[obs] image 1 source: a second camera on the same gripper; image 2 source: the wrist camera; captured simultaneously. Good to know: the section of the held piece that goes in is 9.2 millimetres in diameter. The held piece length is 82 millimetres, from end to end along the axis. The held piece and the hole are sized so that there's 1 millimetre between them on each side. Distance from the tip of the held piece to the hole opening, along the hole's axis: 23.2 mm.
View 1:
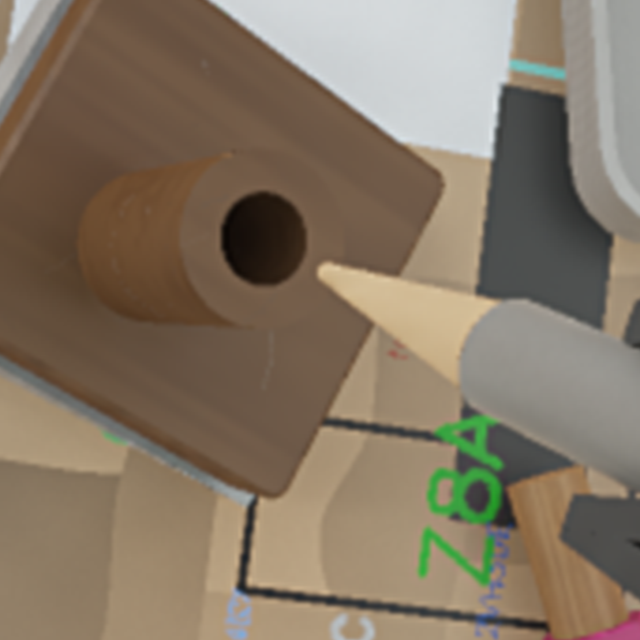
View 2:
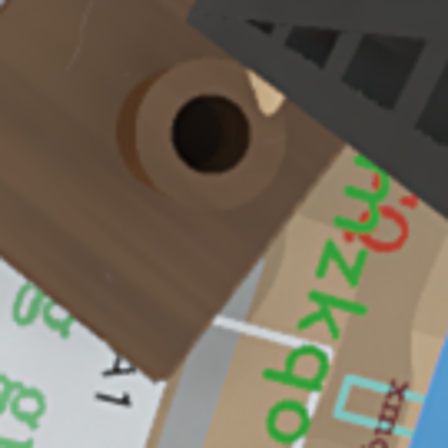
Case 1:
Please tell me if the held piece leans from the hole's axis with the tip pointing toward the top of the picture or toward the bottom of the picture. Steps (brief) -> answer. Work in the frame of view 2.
Tip at (268, 106)
10 mm back along its center line: (271, 80)
If it were straight, that would be at (284, 106)
The difference has a component of 25.4 px toward the top of the picture
At about 8.68 px/mm, that's 25.4 / 8.68 = 2.9 mm
Its back end leans asin(2.9 / 10) = 17° that way, so its tip points toward the bottom of the picture
Answer: down

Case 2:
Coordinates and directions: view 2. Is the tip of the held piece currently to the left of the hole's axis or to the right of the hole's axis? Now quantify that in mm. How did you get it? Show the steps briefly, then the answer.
Tip at (268, 106), hole at (210, 134)
Gap along the axis ≈ 23.2 mm
Pushed straight in, it lands at (238, 108)
Its miss has a component of 28.2 px right
Scale that way ≈ 7.15 px/mm
Offset = 28.2 / 7.15 = 3.9 mm
Answer: right, 3.9 mm

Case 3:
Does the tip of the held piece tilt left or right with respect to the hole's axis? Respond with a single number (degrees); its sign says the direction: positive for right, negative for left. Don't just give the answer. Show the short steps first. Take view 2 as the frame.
Tip at (268, 106)
10 mm back along its center line: (271, 80)
If it were straight, that would be at (284, 106)
The difference has a component of 10.9 px left
At about 8.61 px/mm, that's 10.9 / 8.61 = 1.3 mm
Its back end leans asin(1.3 / 10) = 7° that way, so its tip points right
Answer: 7

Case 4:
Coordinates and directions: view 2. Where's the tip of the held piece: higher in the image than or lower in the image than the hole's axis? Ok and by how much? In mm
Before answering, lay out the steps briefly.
Tip at (268, 106), hole at (210, 134)
Gap along the axis ≈ 23.2 mm
Pushed straight in, it lands at (238, 108)
Its miss has a component of 25.9 px toward the top of the picture
Scale that way ≈ 7.22 px/mm
Offset = 25.9 / 7.22 = 3.6 mm
Answer: higher, 3.6 mm
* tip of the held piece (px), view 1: (325, 272)
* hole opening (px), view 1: (264, 239)
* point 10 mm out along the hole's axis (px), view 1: (300, 236)
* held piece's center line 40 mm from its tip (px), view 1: (594, 398)
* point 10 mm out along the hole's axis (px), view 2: (221, 135)
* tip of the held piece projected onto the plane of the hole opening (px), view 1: (237, 274)

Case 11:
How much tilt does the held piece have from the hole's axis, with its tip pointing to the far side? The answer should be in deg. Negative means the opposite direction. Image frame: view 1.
-9

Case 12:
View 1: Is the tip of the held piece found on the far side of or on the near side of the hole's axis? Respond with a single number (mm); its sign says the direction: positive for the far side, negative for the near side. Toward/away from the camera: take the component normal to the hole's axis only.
-3.6

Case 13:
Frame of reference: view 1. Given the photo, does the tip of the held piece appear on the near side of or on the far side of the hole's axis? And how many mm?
near side, 3.6 mm
